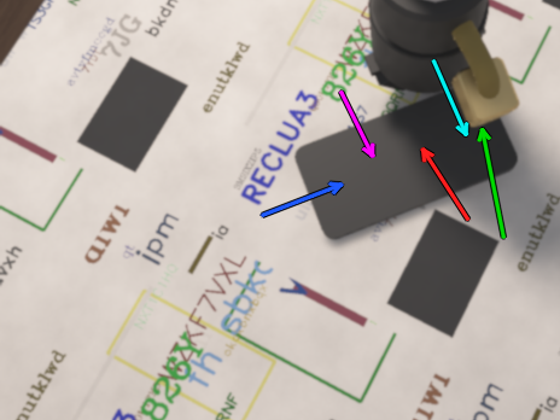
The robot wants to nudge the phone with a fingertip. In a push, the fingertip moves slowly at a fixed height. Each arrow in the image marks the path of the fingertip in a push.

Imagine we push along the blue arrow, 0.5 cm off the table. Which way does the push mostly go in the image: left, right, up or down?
right

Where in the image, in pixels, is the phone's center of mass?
(405, 158)

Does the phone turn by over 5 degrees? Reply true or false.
false
